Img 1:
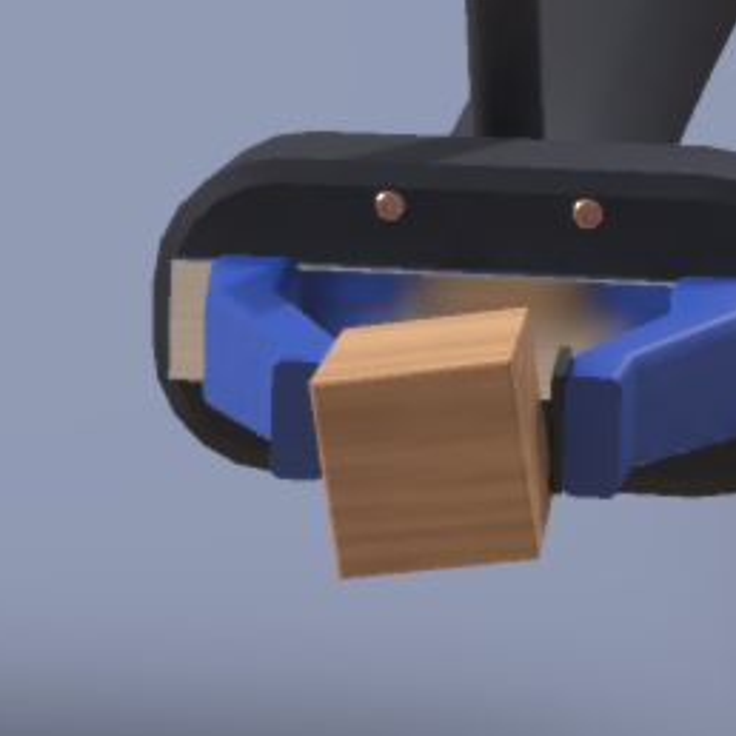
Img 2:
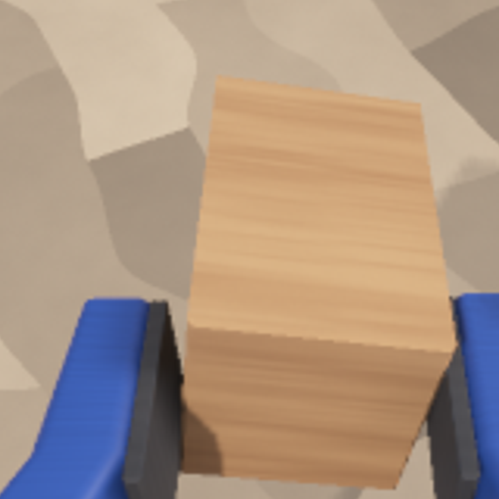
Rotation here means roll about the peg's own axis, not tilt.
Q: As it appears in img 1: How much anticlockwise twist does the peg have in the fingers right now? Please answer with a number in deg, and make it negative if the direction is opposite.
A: 10
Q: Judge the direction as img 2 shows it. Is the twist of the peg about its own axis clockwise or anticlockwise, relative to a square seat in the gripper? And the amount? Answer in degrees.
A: 10° clockwise
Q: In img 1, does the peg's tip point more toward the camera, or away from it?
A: Toward
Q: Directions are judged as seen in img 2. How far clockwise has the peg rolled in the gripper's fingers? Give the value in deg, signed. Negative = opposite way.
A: 10
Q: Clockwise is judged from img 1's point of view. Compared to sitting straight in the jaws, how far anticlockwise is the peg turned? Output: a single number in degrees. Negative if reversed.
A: 10
